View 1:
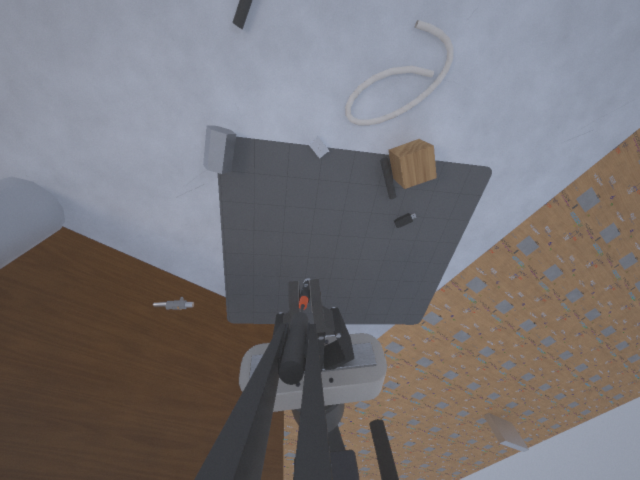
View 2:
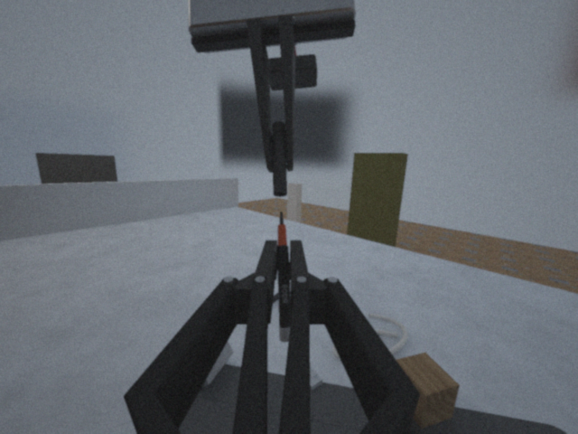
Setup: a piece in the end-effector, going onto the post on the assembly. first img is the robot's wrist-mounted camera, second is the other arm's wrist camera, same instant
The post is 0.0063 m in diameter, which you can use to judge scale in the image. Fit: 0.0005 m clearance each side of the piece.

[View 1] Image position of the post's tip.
[301, 310]
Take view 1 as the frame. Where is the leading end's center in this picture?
[300, 319]
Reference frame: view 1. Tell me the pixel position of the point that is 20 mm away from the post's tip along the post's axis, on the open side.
[299, 322]
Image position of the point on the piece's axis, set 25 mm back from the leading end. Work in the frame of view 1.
[297, 337]
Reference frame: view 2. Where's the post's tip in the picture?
[281, 212]
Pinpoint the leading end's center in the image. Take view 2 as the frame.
[280, 194]
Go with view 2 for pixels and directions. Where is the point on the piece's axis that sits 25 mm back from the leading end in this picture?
[279, 162]
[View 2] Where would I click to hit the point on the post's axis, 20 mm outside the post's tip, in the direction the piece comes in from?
[280, 185]
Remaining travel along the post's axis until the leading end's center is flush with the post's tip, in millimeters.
12.5 mm
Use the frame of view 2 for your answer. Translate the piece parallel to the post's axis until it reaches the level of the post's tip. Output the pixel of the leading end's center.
[280, 211]
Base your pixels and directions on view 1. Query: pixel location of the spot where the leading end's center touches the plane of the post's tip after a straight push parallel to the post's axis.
[301, 312]
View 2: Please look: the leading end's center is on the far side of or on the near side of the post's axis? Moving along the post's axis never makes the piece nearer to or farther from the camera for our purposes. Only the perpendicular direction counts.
near side
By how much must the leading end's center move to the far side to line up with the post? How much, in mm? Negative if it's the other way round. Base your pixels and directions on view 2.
1.4
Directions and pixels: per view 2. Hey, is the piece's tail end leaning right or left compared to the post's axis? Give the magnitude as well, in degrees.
right, 1°
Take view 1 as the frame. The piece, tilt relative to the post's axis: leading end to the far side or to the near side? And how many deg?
0°
